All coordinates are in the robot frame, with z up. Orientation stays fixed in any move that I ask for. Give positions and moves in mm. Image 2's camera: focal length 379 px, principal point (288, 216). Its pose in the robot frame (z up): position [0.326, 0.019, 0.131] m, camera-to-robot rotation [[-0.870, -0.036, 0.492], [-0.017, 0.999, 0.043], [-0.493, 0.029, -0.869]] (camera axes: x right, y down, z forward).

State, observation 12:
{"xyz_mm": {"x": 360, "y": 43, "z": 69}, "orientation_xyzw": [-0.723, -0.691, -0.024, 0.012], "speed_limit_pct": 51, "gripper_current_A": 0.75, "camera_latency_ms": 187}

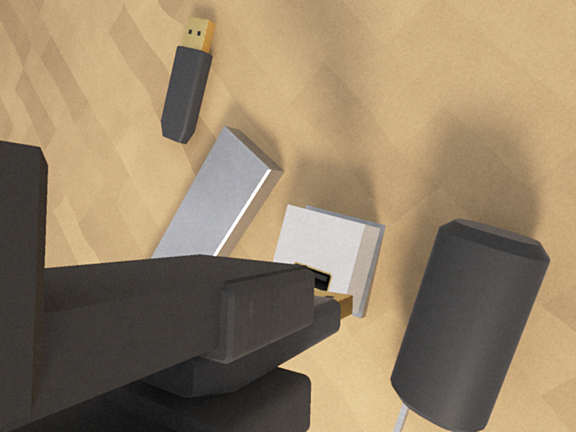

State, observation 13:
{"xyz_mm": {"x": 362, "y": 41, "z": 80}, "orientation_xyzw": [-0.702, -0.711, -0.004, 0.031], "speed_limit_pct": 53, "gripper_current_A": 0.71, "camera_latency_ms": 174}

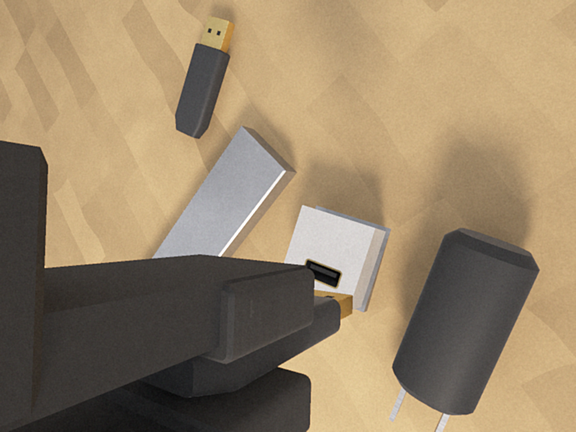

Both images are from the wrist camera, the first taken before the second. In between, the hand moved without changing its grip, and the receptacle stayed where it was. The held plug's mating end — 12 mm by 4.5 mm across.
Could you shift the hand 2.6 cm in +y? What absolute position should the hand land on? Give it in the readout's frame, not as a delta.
{"x": 362, "y": 67, "z": 80}
